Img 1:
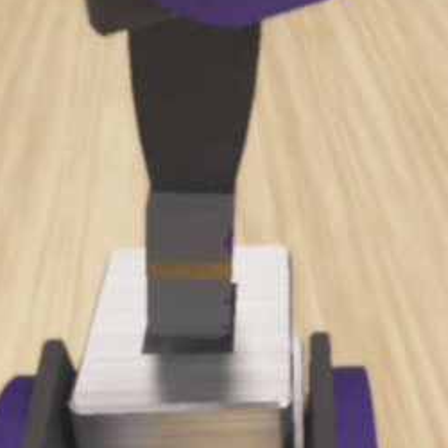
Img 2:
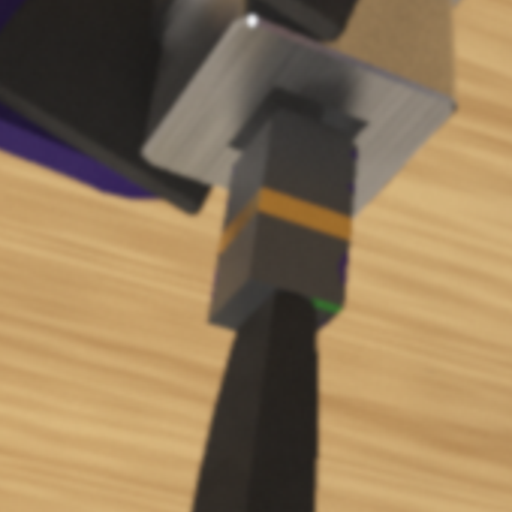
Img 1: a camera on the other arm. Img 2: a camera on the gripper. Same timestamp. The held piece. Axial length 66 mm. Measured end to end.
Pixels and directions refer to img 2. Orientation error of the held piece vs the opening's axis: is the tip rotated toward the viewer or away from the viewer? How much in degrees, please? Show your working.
If it were straight, the held piece would be seen about 50° from end-on
It's seen about 53° from end-on
Its rear end leans 53 - 50 = 3° away from the viewer, so its tip points toward the viewer
Final answer: toward, 3°
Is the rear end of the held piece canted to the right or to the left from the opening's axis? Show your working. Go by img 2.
Tip at (297, 137)
20 mm back along its center line: (268, 368)
If it were straight, that would be at (279, 359)
The difference has a component of 11.0 px to the left
At about 14.49 px/mm, that's 11.0 / 14.49 = 0.8 mm
Its rear end leans asin(0.8 / 20) = 2° that way, so its tip points to the right
Final answer: left
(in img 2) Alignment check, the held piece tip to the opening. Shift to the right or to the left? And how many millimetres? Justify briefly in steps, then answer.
Tip at (297, 137), opening at (297, 134)
Gap along the axis ≈ 0.4 mm
Pushed straight in, it lands at (297, 134)
Its miss has a component of 0.0 px to the right
Scale that way ≈ 12.5 px/mm
Offset = 0.0 / 12.5 = 0.0 mm
Final answer: 0.0 mm
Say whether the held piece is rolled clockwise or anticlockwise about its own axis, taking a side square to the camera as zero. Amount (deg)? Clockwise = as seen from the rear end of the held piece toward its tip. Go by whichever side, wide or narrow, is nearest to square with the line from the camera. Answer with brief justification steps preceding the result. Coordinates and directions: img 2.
Across its tip, its midline runs from (265, 126) to (328, 149)
Square to the camera, that would run from (262, 133) to (332, 141)
So it's rolled about 22° clockwise
Final answer: clockwise, 22°
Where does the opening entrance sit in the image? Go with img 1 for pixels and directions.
(191, 316)
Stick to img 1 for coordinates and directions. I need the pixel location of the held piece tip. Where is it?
(191, 313)
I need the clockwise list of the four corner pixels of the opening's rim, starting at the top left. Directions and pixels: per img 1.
(153, 284), (238, 282), (233, 352), (140, 355)
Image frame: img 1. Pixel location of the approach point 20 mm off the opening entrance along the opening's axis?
(177, 146)
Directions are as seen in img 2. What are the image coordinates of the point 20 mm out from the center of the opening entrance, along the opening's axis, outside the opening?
(280, 354)
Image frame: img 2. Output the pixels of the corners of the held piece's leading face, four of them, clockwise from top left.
(280, 107), (344, 131), (313, 166), (250, 144)
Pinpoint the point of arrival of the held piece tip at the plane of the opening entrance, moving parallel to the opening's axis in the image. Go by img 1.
(191, 316)
